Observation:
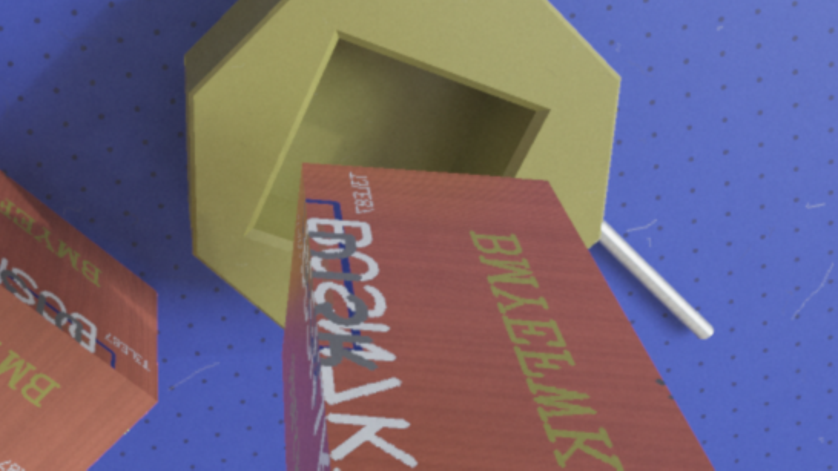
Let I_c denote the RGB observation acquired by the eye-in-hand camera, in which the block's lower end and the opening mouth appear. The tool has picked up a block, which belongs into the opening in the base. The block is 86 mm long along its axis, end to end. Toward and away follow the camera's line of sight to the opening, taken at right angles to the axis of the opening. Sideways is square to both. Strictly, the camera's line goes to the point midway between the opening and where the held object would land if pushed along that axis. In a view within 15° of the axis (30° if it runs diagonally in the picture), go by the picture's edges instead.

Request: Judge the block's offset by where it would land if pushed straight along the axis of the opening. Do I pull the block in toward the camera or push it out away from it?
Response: Pull it in toward the camera, 3 mm.
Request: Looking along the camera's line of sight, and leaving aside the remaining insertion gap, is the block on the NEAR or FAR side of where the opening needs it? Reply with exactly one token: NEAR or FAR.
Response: FAR
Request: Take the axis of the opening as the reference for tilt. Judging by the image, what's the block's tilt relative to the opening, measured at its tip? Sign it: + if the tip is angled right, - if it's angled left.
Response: 8°
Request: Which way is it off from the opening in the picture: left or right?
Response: Left
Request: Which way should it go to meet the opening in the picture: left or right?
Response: Right
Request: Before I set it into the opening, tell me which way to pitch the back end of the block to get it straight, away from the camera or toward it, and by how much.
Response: Toward the camera by 2°
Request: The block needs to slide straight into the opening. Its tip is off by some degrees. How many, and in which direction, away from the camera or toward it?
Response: 2 degrees, toward the camera.
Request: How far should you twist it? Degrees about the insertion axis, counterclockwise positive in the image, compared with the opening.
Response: -19
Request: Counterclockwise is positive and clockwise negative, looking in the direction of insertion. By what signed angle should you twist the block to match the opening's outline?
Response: -19°
